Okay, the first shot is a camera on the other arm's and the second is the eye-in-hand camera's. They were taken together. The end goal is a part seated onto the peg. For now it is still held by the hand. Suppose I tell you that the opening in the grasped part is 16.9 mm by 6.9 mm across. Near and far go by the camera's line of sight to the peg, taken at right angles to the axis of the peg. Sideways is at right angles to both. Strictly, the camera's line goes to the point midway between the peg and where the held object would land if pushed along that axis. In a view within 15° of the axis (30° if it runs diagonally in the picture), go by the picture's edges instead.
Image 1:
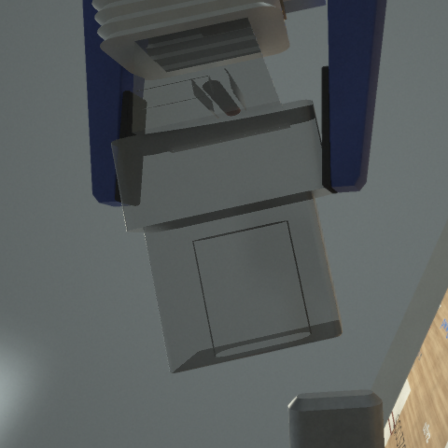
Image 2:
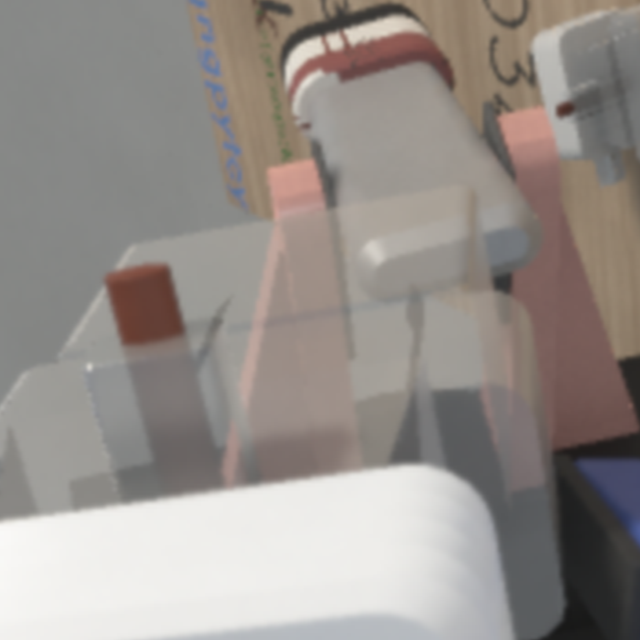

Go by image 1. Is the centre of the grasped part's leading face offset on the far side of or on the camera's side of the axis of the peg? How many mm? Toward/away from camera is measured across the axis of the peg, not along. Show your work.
Image 1: leading end at [263, 344], peg at [334, 394]
Image 2: leading end at [317, 321], peg at [451, 259]
Let g be the gap along the axis, d the offset away from image 1's camera, and s the offset to the right in image 1
s ≈ -11.7 mm
In image 1 it looks 8.5 mm out along the axis: 0.96 g + 0.29 d + 0.02 s = 8.5
In image 2 it looks -0.3 mm out along the axis: 0.33 g - 0.93 d + 0.16 s = -0.3
Solving: g = 8.7 mm, d = 1.4 mm
Answer: far side, 1.4 mm

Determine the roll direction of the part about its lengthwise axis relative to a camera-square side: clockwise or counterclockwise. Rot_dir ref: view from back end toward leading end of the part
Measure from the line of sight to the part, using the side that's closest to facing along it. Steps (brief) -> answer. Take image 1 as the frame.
Across its leading end, its midline runs from [184, 361] to [342, 326]
Square to the camera, that would run from [181, 364] to [341, 324]
So it's rolled about 10° clockwise
Answer: clockwise

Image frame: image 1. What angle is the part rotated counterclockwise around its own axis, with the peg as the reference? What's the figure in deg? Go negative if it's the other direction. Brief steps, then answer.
Across its leading end, its midline runs from [184, 361] to [342, 326]
Matched to the peg, that would run from [183, 362] to [342, 326]
So it's rolled about 2° clockwise
Answer: -2

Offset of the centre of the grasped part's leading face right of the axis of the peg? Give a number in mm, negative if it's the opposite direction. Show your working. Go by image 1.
Leading end at [263, 344], peg at [334, 394]
Gap along the axis ≈ 8.7 mm
Pushed straight on, it lands at [265, 396]
Its miss has a component of 69.6 px left
Scale that way ≈ 5.93 px/mm
Offset = 69.6 / 5.93 = 11.7 mm
Answer: -11.7

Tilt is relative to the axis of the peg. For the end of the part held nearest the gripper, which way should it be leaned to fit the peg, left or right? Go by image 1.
right

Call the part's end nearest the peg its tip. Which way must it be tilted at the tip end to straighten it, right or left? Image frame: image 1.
left

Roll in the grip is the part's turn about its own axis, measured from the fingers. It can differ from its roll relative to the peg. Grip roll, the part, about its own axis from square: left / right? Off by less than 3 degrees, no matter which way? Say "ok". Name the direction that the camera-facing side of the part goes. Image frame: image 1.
right

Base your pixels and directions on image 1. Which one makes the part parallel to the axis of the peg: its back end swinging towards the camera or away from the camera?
towards

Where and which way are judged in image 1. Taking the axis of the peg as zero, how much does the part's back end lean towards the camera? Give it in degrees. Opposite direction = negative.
-2
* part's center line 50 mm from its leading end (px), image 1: [207, 66]
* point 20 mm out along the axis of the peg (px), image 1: [329, 274]
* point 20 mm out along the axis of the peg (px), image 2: [491, 343]
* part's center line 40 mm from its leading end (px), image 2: [246, 567]
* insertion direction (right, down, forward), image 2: [-0.01, -0.44, 0.90]
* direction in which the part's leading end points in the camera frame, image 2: [0.16, -0.45, 0.88]
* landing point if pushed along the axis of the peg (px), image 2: [309, 285]

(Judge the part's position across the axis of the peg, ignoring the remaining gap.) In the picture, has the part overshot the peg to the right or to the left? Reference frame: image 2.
It has overshot to the left.

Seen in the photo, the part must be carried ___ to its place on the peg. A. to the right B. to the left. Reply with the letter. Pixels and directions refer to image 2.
A
